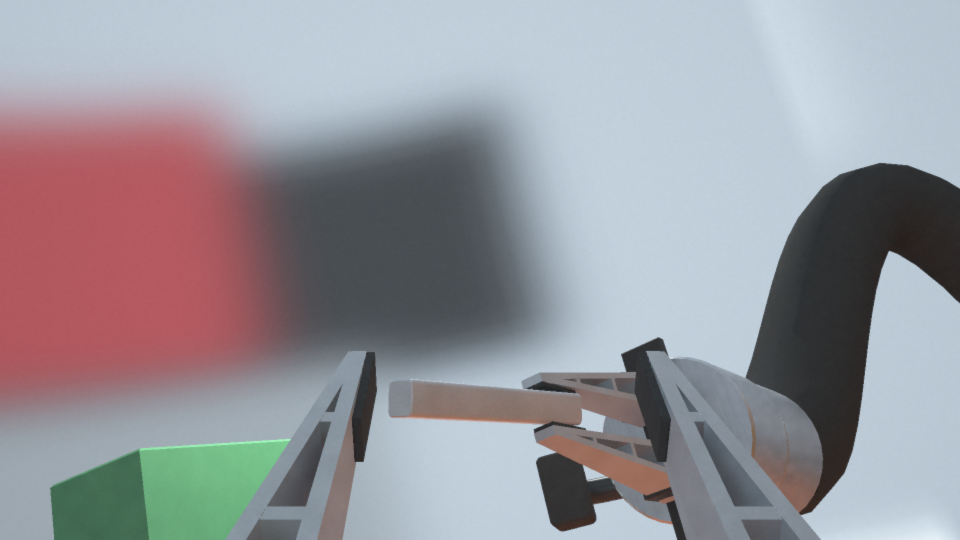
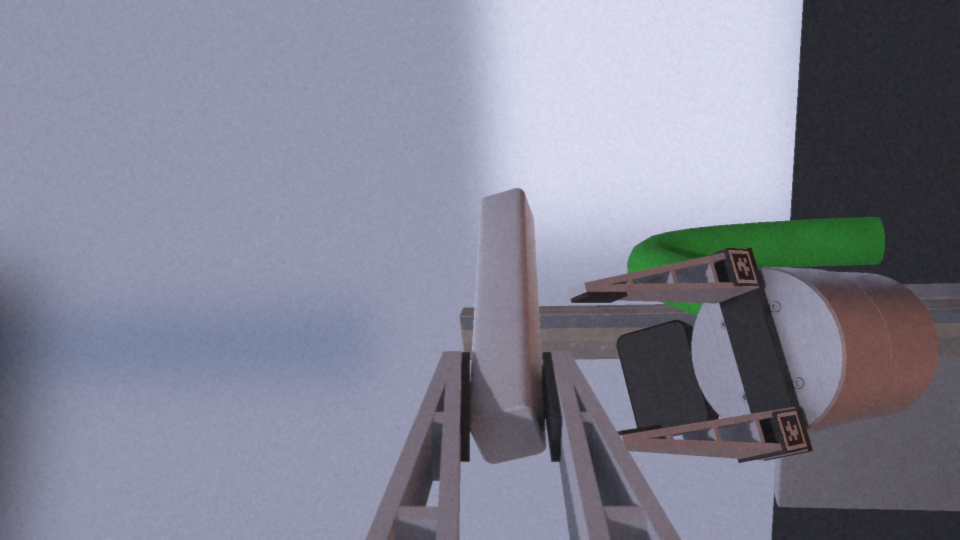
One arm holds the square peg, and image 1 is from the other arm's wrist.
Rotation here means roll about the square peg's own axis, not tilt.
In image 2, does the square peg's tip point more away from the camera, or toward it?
away

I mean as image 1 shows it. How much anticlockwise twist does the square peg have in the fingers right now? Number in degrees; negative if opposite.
-19

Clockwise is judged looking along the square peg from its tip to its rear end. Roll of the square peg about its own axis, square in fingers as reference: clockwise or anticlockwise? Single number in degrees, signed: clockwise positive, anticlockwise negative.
+19

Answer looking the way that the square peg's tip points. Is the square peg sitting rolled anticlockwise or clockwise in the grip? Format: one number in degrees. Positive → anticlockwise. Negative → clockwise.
+19
